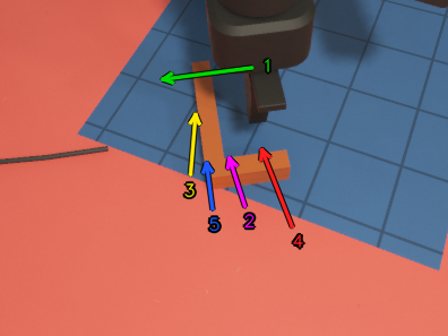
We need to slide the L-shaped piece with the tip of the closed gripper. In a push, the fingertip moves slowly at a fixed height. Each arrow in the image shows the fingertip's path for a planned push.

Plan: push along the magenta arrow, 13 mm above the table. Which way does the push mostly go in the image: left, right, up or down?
up

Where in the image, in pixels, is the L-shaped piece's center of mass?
(222, 134)

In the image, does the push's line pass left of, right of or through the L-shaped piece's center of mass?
Through it

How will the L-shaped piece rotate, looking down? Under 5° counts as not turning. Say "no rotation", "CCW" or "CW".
no rotation
